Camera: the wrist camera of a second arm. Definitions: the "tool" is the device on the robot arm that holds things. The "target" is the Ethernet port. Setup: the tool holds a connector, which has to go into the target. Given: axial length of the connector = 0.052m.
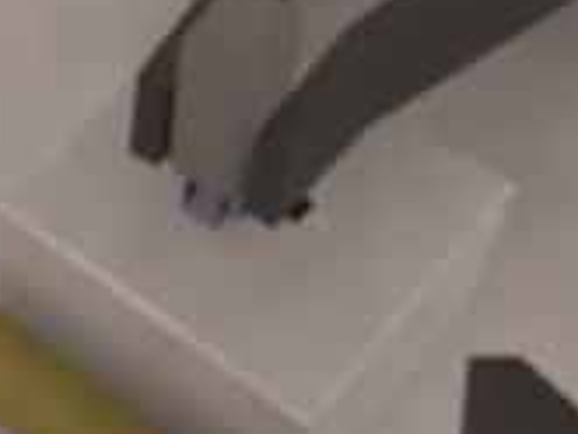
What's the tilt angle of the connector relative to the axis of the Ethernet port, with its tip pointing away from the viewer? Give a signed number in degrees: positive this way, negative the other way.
6
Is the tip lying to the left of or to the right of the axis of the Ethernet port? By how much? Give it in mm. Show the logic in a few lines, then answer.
Tip at (217, 196), Ethernet port at (277, 195)
Gap along the axis ≈ 5.0 mm
Pushed straight in, it lands at (214, 213)
Its miss has a component of 58.4 px to the left
Scale that way ≈ 6.03 px/mm
Offset = 58.4 / 6.03 = 9.7 mm
=> Left, 9.7 mm
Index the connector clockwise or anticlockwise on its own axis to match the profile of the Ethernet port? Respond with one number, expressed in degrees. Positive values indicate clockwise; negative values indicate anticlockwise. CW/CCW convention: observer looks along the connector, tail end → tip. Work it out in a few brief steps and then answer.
Across its tip, its midline runs from (194, 183) to (240, 209)
Matched to the Ethernet port, that would run from (196, 181) to (239, 211)
So it's rolled about 5° anticlockwise
=> 5
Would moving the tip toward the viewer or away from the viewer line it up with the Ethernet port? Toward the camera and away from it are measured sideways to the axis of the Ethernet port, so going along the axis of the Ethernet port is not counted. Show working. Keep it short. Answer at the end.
Tip at (217, 196), Ethernet port at (277, 195)
Gap along the axis ≈ 5.0 mm
Pushed straight in, it lands at (214, 213)
Its miss has a component of 29.4 px toward the viewer
Scale that way ≈ 4.85 px/mm
Offset = 29.4 / 4.85 = 6.1 mm
=> Away
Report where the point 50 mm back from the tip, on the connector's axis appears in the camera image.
(245, 22)
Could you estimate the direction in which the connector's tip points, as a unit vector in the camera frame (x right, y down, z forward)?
[0.07, 0.48, 0.87]
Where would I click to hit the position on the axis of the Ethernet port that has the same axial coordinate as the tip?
(281, 178)
